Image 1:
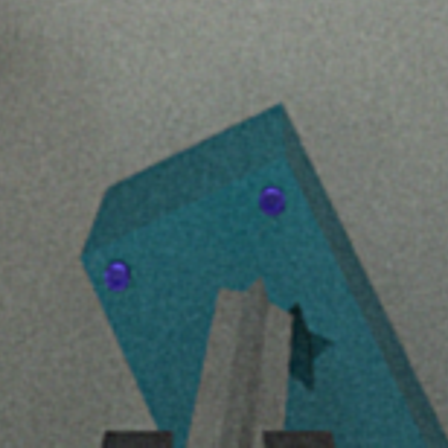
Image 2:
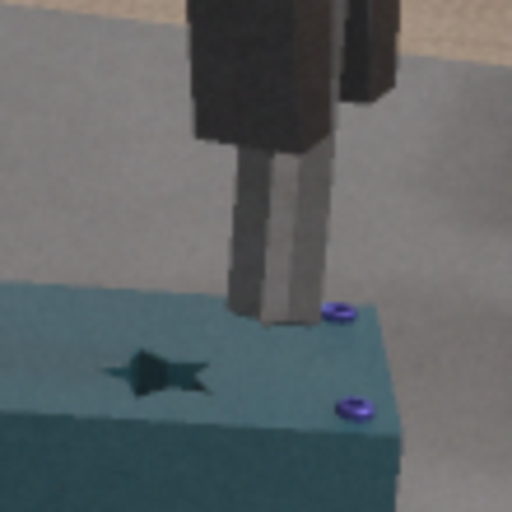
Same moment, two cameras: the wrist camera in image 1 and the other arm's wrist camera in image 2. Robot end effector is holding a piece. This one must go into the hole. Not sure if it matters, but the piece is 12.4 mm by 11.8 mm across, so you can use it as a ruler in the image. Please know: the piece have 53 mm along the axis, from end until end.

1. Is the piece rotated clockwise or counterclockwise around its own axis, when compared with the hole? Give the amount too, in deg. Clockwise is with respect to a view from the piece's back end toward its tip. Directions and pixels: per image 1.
Clockwise, 4°

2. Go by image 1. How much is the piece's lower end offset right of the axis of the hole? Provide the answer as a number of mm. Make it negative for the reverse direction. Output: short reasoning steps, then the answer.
Tip at (253, 309), hole at (290, 348)
Gap along the axis ≈ 8.4 mm
Pushed straight in, it lands at (254, 271)
Its miss has a component of 35.2 px left
Scale that way ≈ 5.57 px/mm
Offset = 35.2 / 5.57 = 6.3 mm
So: -6.3

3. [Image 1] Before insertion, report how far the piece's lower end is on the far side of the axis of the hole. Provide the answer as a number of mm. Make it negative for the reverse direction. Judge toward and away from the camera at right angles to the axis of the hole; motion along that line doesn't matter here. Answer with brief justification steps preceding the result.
Image 1: tip at (253, 309), hole at (290, 348)
Image 2: tip at (277, 319), hole at (157, 373)
Let g be the gap along the axis, d the offset away from image 1's camera, and s the offset to the right in image 1
s ≈ -6.3 mm
In image 1 it looks -4.7 mm out along the axis: 0.64 g + 0.77 d + 0.02 s = -4.7
In image 2 it looks 7.7 mm out along the axis: 0.92 g + 0.17 d - 0.36 s = 7.7
Solving: g = 8.3 mm, d = -12.8 mm
So: -12.8

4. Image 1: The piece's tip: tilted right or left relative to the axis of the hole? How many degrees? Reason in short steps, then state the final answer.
Tip at (253, 309)
10 mm back along its center line: (245, 366)
If it were straight, that would be at (252, 363)
The difference has a component of 7.2 px left
At about 6.57 px/mm, that's 7.2 / 6.57 = 1.1 mm
Its back end leans asin(1.1 / 10) = 6° that way, so its tip points right
So: Right, 6°

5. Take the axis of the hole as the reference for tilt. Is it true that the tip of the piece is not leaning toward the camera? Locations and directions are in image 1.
No

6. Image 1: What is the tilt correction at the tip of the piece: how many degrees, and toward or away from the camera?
3° away from the camera

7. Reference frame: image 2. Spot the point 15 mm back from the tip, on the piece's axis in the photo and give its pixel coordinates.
(287, 201)

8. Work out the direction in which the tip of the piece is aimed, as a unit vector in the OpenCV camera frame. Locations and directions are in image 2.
[-0.08, 0.97, 0.21]

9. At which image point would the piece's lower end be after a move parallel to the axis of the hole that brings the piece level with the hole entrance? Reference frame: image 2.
(272, 380)
